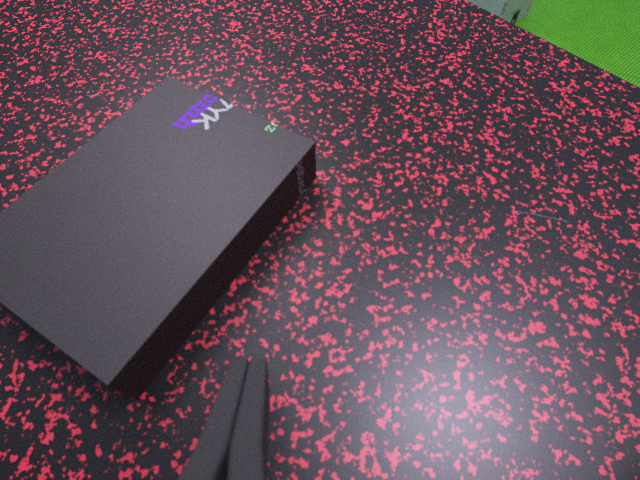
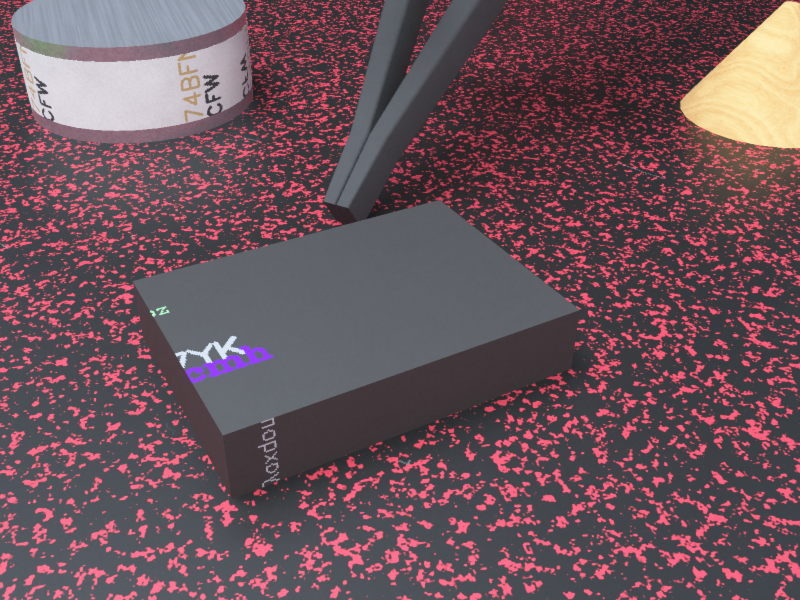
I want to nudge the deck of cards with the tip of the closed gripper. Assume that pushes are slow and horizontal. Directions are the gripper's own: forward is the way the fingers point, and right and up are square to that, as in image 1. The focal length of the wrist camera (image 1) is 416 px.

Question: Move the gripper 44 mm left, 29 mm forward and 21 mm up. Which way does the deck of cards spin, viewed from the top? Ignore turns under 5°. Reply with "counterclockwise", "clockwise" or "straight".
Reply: clockwise
